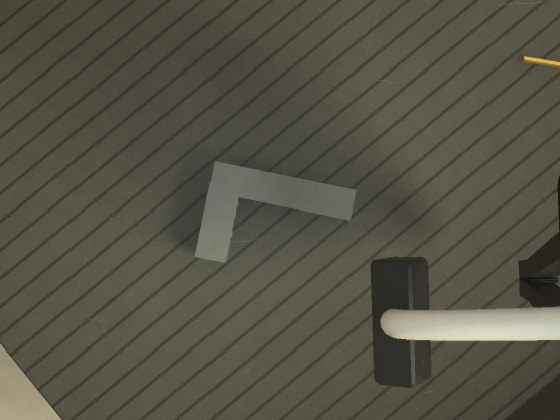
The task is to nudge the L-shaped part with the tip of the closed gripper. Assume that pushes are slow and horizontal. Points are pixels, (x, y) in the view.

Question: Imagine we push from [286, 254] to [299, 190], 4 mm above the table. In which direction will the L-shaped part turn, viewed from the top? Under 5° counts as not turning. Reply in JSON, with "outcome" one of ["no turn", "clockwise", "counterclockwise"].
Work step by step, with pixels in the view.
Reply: In the view, it goes mostly up.
The center of mass is at [261, 202].
The push's line passes right of the center of mass.
Pushing up, right of the center of mass, turns it counterclockwise.
Answer: {"outcome": "counterclockwise"}
